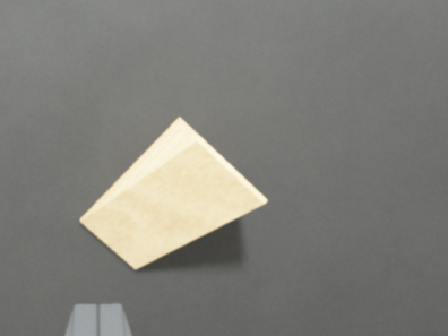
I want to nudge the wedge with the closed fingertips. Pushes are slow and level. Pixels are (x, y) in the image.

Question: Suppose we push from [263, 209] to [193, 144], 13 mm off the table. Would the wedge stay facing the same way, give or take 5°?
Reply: No
